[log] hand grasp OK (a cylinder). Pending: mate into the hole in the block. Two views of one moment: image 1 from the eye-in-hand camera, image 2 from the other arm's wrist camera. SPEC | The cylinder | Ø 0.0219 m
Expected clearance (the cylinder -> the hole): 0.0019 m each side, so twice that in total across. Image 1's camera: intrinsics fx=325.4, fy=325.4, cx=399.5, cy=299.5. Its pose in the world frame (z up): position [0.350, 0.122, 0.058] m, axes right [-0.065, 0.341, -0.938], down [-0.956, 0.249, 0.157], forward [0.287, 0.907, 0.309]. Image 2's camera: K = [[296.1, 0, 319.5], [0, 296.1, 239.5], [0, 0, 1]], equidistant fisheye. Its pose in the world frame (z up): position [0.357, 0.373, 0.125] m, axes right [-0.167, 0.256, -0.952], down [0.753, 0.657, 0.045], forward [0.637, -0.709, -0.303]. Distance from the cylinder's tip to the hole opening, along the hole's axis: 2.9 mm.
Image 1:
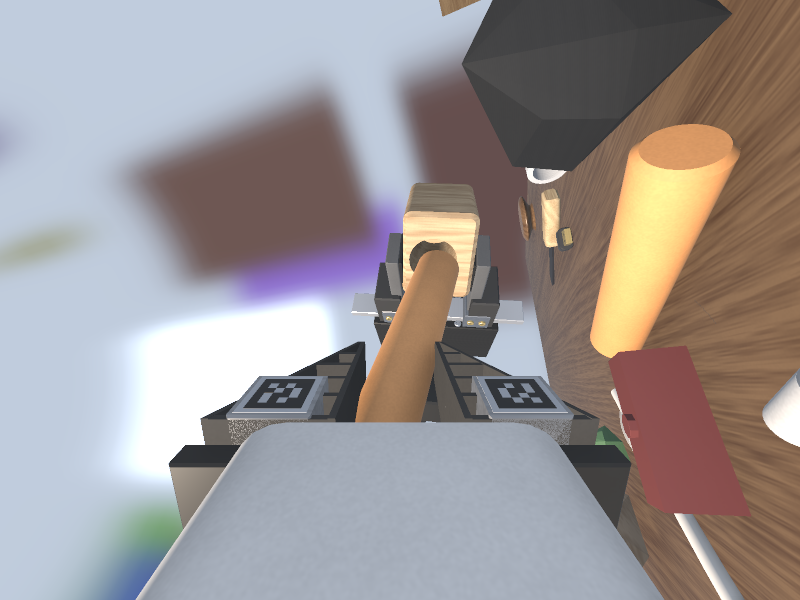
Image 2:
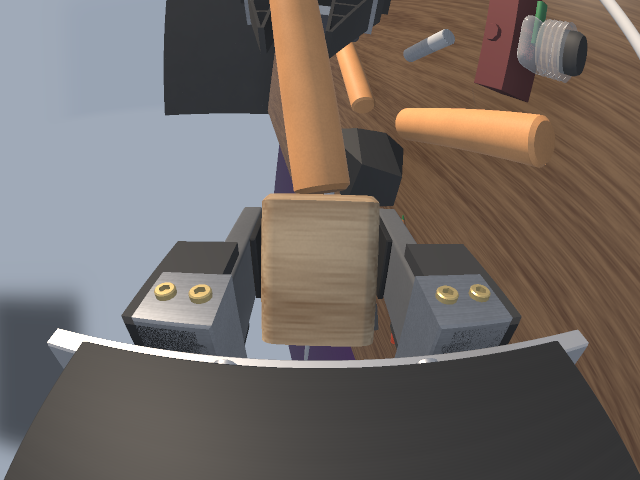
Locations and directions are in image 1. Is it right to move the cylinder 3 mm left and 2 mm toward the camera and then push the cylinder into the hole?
No. Tilt the cylinder's tail end 10° right and 3° toward the camera, pivoting on its tip. Then make that move, and slide it straight in.
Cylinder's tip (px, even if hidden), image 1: (438, 266)
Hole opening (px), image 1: (432, 260)
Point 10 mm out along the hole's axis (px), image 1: (432, 270)
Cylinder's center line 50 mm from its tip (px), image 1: (416, 330)
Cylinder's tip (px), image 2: (322, 192)
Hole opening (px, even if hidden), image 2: (313, 200)
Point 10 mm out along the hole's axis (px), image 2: (314, 174)
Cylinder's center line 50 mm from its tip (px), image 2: (305, 75)
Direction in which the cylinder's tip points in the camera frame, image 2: [0.14, 0.99, 0.09]
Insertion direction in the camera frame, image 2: [-0.02, 1.00, 0.05]
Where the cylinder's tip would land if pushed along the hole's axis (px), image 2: (322, 199)
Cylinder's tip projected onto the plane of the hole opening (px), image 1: (439, 263)
